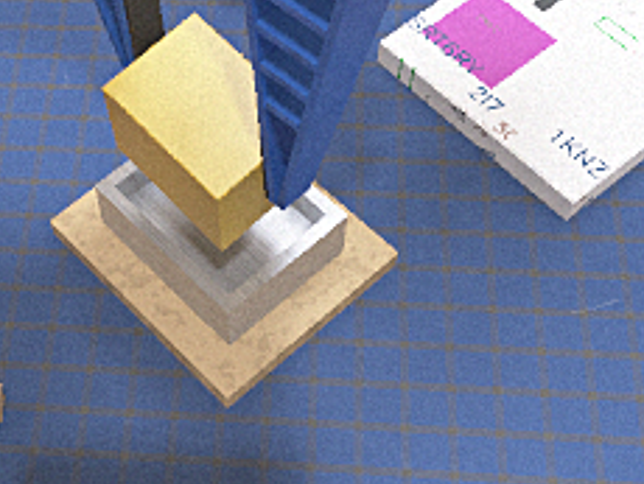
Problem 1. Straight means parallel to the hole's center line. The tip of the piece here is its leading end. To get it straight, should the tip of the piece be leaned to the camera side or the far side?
Lean it 9° to the camera side.
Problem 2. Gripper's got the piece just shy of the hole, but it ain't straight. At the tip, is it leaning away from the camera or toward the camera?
Away
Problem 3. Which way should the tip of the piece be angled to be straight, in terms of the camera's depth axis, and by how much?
Toward the camera, 9°
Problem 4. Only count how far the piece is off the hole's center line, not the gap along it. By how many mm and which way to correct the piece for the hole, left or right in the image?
1.1 mm right
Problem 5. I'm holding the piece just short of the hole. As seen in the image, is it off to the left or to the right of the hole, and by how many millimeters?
To the left, 1.1 mm
